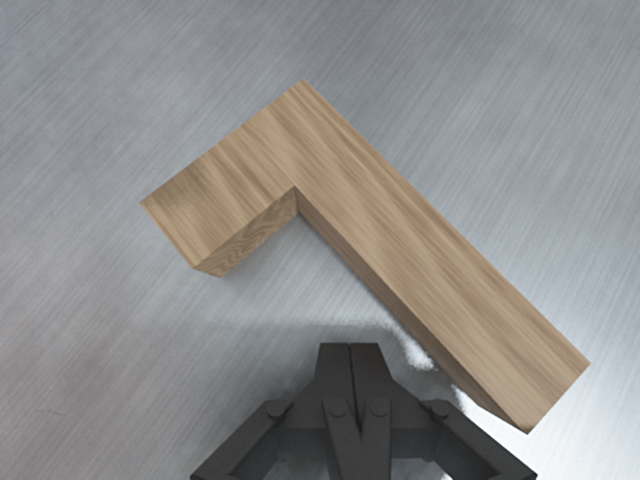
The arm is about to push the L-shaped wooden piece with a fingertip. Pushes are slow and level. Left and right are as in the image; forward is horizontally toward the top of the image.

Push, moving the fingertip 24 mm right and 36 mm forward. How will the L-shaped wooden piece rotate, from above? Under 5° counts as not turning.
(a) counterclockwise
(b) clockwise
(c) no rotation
a

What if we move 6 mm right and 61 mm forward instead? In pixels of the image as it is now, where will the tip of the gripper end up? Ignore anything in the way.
(360, 183)

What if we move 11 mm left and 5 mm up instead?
(314, 359)

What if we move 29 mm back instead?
(350, 457)
